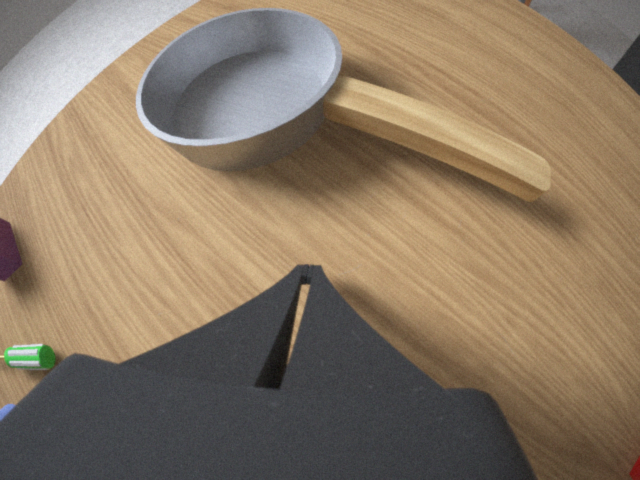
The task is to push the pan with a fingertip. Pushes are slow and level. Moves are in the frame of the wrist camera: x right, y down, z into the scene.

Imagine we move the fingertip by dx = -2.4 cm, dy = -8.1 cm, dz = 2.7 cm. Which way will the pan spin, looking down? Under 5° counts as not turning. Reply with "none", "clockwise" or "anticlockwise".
none
